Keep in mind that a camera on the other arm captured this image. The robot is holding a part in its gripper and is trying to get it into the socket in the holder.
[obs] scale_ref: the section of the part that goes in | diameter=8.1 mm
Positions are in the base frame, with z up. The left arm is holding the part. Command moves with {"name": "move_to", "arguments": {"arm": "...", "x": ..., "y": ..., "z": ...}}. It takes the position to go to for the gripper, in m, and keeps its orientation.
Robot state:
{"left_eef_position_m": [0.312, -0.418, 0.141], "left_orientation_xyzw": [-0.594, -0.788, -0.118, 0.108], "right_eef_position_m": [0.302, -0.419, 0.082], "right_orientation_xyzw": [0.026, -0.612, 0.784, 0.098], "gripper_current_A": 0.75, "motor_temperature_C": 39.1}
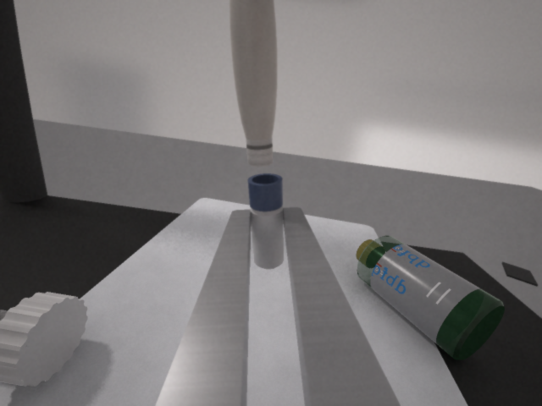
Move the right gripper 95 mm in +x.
{"name": "move_to", "arguments": {"arm": "right", "x": 0.397, "y": -0.419, "z": 0.082}}
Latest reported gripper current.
0.75 A
